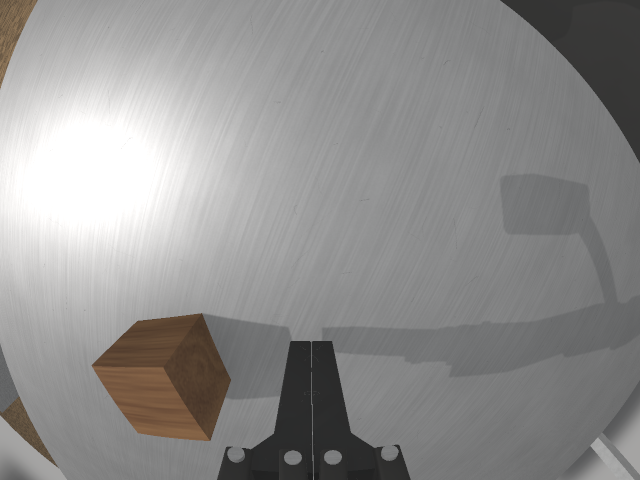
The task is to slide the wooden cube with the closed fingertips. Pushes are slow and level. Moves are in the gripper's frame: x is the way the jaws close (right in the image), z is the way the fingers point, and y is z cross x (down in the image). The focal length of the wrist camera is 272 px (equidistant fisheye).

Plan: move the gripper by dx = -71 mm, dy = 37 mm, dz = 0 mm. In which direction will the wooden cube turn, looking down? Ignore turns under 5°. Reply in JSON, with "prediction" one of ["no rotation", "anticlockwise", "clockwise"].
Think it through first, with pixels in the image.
The push goes from (311, 354) to (186, 397).
In the image, it goes mostly left.
The center of mass is at (166, 376). Projected to the push's height, it's at (172, 367).
The push's line passes below the center of mass.
Pushing left, below the center of mass, turns it clockwise.
Answer: {"prediction": "clockwise"}

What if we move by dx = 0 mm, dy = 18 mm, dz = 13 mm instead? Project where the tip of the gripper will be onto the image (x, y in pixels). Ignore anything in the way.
(311, 366)
